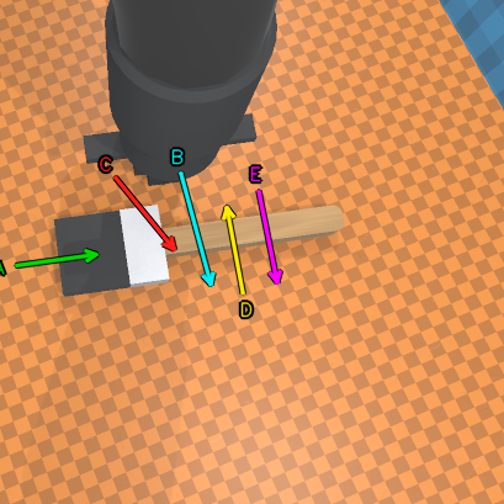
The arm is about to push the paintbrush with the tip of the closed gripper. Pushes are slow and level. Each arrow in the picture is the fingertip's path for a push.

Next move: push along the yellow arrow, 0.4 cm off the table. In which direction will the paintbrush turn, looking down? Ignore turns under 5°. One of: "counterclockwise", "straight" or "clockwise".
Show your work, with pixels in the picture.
The push goes from [243, 293] to [226, 207].
In the picture, it goes mostly up.
The center of mass is at [167, 243].
The push's line passes right of the center of mass.
Pushing up, right of the center of mass, turns it counterclockwise.
Answer: counterclockwise
